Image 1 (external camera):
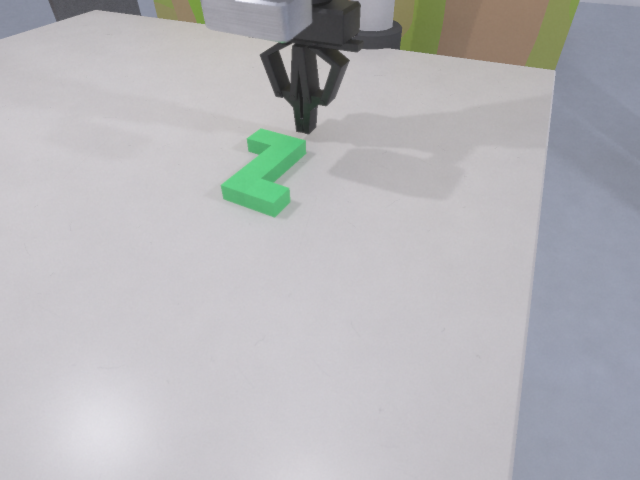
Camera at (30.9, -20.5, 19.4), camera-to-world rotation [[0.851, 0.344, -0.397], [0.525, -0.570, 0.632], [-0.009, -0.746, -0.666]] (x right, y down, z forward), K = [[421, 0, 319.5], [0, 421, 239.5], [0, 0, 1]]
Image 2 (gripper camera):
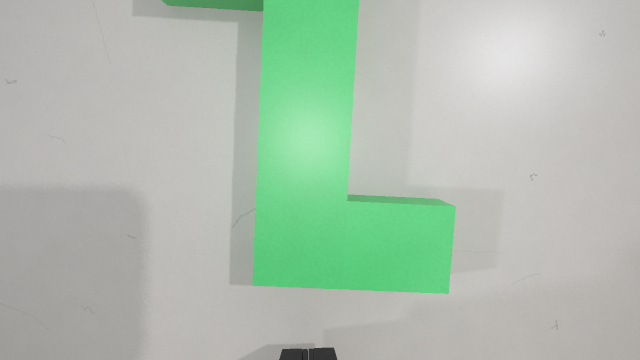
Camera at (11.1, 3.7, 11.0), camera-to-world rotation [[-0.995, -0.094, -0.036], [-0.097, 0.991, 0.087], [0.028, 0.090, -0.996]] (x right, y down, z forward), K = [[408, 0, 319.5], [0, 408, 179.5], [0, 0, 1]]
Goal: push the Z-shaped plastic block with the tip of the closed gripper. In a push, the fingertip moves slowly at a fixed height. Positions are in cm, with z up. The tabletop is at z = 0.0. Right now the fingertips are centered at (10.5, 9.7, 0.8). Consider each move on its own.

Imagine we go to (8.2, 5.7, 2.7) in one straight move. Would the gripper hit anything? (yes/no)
no

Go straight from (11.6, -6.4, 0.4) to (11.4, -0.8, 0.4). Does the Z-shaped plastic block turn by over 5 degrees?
No.

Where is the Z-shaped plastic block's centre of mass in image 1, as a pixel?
(267, 168)

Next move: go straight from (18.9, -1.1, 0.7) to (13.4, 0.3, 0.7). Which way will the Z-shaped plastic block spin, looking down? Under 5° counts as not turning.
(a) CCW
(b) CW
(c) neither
b

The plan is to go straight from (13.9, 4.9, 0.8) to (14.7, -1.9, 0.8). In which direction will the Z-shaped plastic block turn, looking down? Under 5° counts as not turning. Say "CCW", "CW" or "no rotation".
CW

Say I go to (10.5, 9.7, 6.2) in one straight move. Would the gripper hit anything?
No

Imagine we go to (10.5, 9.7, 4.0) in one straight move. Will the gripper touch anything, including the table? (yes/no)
no

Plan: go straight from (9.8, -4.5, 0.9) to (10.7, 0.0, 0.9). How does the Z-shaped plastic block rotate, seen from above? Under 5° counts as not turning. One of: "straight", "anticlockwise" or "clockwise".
straight

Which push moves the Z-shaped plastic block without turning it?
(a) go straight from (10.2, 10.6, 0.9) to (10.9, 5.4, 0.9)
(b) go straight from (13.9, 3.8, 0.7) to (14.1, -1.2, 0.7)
(a)

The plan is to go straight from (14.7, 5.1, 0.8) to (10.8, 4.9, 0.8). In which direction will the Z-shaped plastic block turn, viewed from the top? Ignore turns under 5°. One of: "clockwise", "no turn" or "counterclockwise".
counterclockwise
